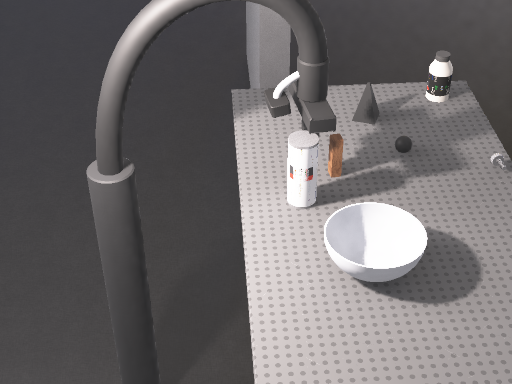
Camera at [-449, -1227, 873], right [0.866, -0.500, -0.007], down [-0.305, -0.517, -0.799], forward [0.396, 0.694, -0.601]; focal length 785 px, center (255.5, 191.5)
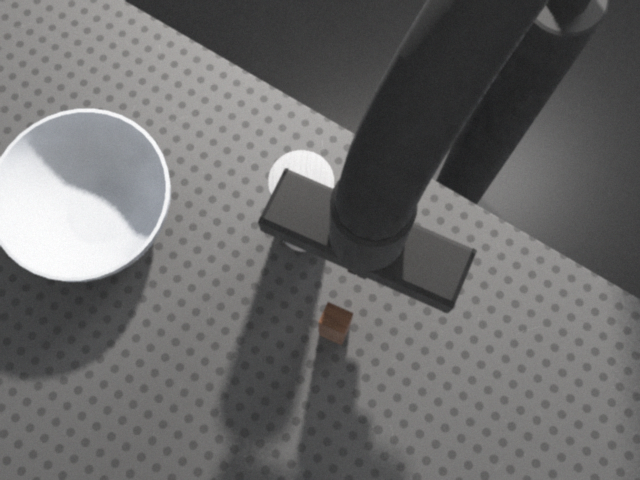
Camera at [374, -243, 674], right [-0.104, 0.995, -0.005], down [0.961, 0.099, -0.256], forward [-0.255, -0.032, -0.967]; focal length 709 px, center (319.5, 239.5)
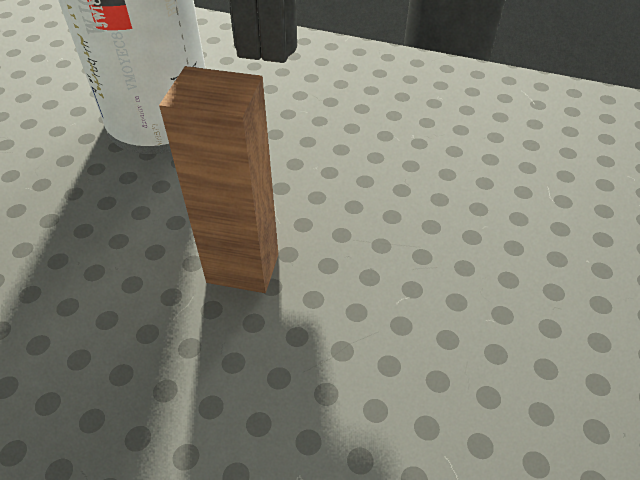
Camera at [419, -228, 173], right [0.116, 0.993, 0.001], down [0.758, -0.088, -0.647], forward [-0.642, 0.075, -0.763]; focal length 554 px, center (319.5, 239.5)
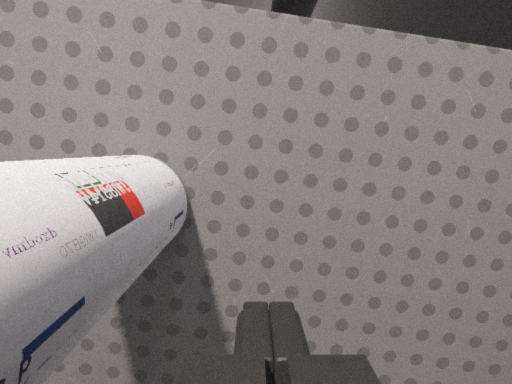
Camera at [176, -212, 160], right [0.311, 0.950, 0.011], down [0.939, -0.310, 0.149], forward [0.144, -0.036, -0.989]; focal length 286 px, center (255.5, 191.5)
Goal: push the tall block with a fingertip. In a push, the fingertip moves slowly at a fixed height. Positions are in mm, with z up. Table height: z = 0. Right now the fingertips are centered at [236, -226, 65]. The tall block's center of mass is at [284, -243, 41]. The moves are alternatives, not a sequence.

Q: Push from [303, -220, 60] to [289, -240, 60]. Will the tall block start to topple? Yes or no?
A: Yes

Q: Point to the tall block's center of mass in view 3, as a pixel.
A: [230, 194]

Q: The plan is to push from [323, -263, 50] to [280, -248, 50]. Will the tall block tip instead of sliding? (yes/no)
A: yes

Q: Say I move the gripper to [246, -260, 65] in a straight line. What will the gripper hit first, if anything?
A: Nothing

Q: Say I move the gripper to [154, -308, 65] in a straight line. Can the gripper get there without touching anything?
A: No.
